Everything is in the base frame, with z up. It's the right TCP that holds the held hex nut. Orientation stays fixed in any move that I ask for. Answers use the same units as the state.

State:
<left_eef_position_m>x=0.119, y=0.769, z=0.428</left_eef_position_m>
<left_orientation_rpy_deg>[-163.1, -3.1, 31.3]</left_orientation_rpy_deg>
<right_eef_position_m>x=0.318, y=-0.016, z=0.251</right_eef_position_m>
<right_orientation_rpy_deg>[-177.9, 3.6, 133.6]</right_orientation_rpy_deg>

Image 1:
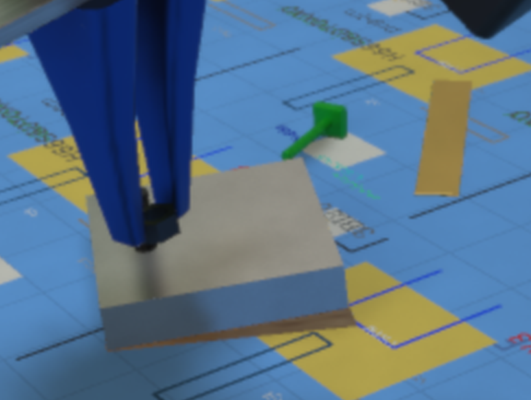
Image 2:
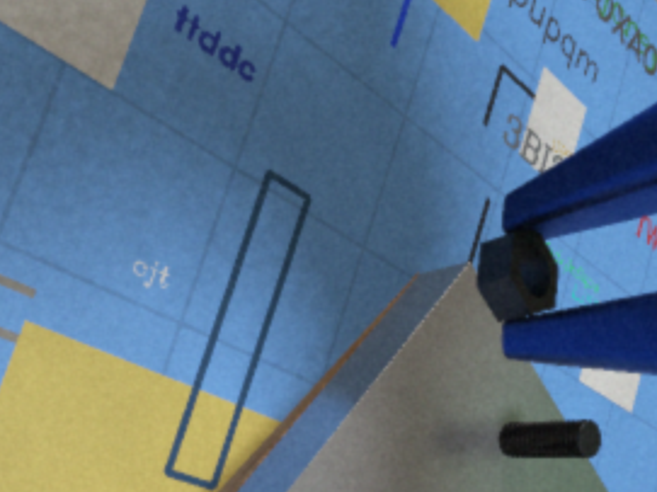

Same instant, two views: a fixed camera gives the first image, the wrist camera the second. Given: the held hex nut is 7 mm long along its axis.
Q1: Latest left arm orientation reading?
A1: [-163.1, -3.1, 31.3]
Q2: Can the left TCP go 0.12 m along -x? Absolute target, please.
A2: x=-0.001, y=0.769, z=0.428
